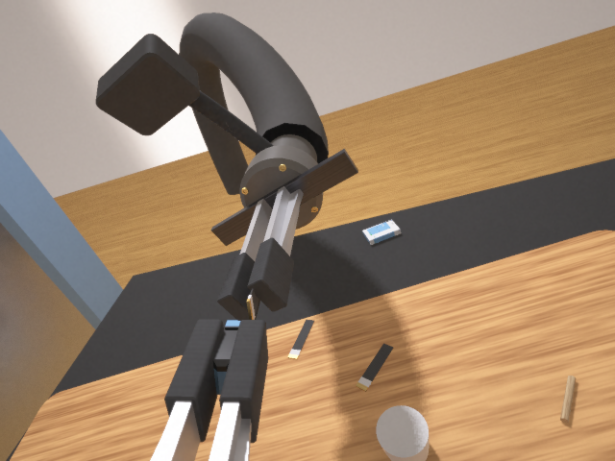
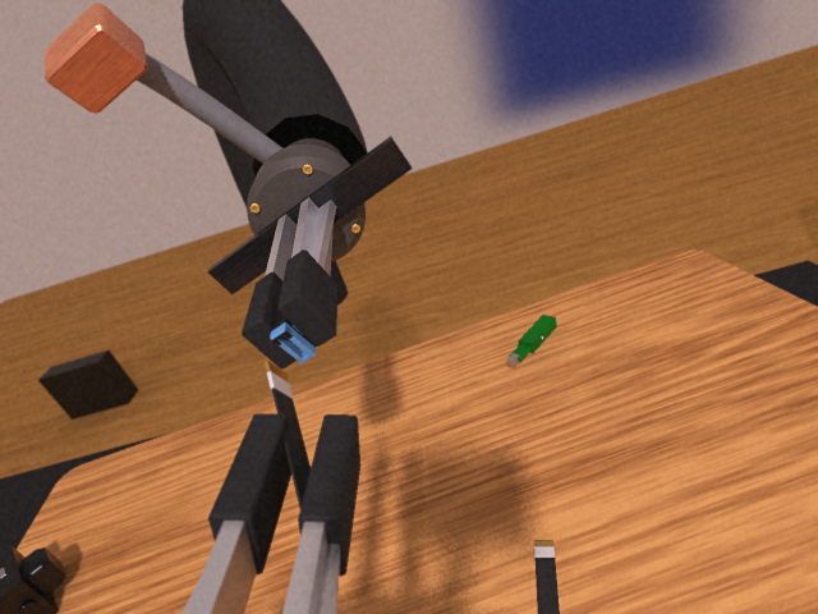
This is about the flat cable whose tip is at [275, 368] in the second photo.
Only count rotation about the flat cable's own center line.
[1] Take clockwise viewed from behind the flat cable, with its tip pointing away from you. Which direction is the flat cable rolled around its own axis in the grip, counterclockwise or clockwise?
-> counterclockwise
